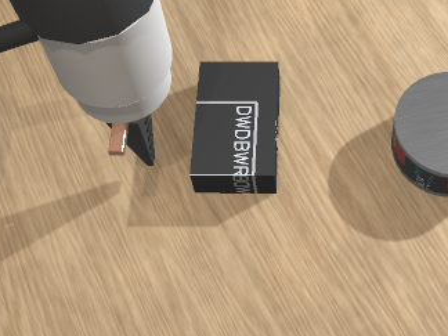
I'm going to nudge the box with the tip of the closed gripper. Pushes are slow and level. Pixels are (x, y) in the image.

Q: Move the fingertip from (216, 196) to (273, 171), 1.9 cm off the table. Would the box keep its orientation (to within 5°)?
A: No
